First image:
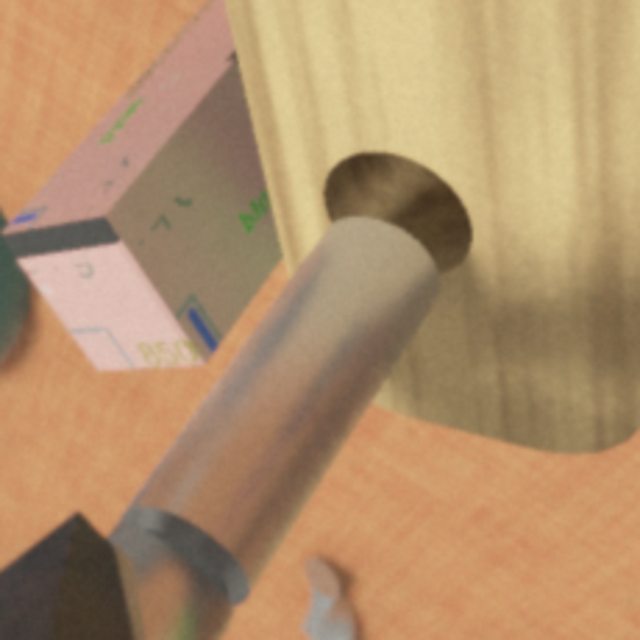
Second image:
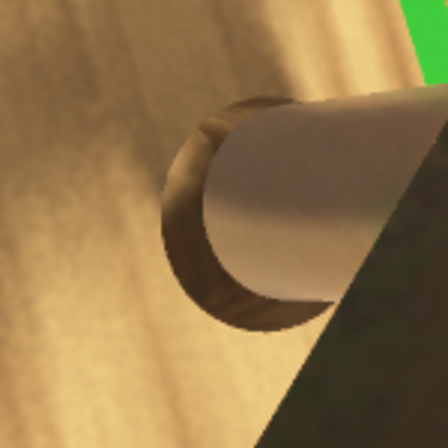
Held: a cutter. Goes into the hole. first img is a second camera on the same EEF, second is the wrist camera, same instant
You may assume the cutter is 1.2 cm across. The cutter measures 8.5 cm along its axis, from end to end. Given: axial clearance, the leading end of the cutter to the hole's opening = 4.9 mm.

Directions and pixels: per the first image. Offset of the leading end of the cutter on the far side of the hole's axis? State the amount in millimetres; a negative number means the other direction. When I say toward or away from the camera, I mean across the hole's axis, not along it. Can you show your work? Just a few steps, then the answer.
The first image: leading end at (384, 259), hole at (396, 216)
The second image: leading end at (284, 201), hole at (270, 213)
Let g be the gap along the axis, d the offset away from the first image's camera, and s the offset to the right in the first image
s ≈ 1.4 mm
In the first image it looks 3.9 mm out along the axis: 0.74 g + 0.67 d = 3.9
In the second image it looks -0.7 mm across the axis (down is positive): -0.97 d - 0.23 s = -0.7
Solving: g = 4.9 mm, d = 0.4 mm
=> 0.4

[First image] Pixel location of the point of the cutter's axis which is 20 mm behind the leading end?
(282, 411)

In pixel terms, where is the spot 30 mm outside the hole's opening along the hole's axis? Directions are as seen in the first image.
(241, 443)

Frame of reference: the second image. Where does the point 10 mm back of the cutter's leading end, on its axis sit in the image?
(357, 197)

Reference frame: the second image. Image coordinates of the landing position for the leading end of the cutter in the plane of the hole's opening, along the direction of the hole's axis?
(252, 203)

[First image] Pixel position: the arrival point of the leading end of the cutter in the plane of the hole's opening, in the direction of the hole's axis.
(407, 226)
